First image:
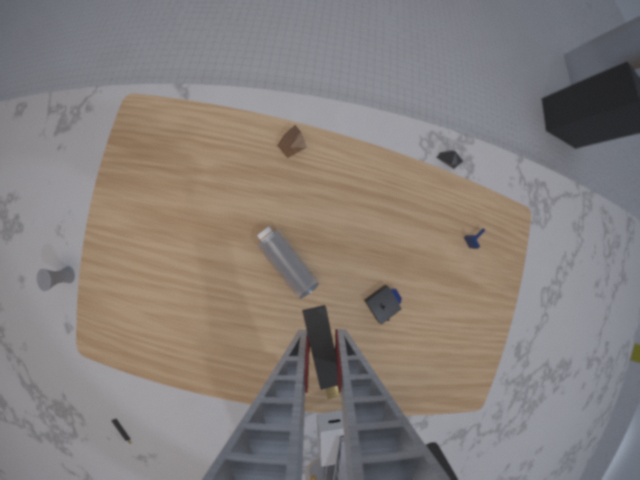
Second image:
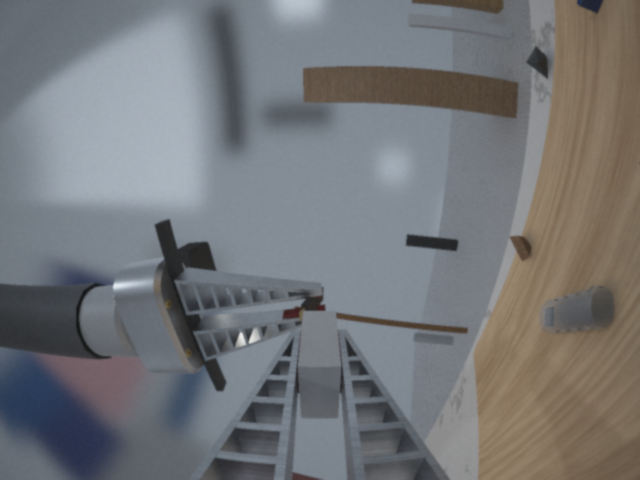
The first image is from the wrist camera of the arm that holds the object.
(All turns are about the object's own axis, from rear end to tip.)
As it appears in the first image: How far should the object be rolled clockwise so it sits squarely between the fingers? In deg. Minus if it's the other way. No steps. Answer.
+8.8
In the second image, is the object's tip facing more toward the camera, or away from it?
toward
